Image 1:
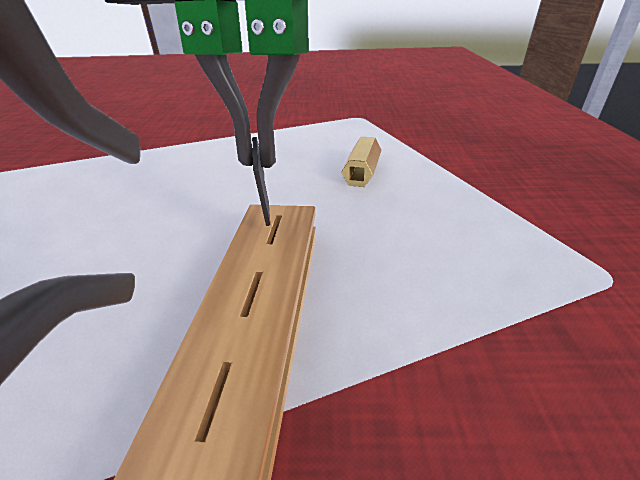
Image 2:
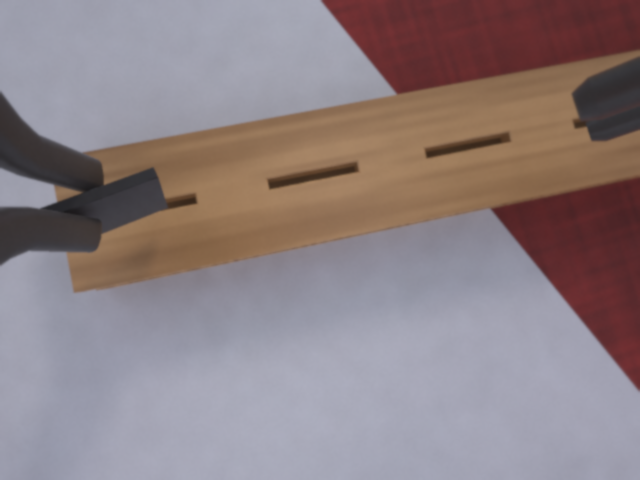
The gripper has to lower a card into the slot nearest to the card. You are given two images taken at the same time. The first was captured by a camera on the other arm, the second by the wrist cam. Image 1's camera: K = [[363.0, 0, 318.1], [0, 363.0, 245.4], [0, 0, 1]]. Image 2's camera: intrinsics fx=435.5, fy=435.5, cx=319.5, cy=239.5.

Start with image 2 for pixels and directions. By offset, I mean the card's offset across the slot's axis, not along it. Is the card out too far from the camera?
Yes
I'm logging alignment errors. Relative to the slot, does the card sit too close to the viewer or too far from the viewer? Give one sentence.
It sits too far from the viewer.
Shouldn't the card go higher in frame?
Yes
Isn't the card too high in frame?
No
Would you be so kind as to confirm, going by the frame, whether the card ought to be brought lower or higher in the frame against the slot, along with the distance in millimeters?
Higher, 6 mm
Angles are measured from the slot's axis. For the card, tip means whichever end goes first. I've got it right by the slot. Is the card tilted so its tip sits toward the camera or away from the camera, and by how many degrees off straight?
Tip away from the camera, 11°
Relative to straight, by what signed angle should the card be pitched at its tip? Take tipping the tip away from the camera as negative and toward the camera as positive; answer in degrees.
+11°
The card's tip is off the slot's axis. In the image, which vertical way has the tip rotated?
Down
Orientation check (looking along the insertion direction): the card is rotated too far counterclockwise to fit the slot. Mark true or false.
True
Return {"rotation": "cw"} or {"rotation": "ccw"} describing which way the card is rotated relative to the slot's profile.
{"rotation": "ccw"}
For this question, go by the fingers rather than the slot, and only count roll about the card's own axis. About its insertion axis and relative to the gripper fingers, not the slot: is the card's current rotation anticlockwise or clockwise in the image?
anticlockwise
